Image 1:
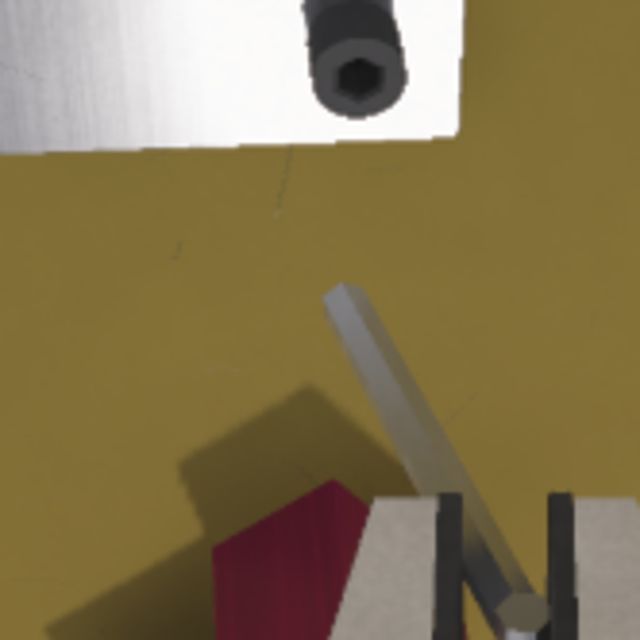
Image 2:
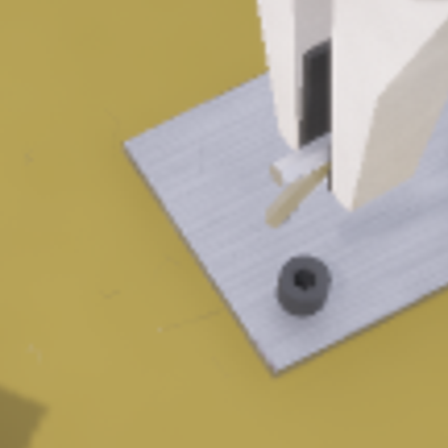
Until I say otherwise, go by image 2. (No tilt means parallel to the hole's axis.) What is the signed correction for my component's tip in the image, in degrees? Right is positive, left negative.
13°
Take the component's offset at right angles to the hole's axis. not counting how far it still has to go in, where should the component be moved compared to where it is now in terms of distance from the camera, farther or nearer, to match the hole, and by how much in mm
farther, 1.8 mm
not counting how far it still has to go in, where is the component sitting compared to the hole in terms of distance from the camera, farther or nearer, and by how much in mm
nearer, 1.8 mm
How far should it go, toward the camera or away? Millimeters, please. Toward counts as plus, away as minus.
-1.8 mm
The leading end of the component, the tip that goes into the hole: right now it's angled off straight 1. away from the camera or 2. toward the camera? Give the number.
1
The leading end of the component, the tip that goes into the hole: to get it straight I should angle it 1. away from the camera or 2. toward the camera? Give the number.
2
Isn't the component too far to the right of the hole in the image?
No
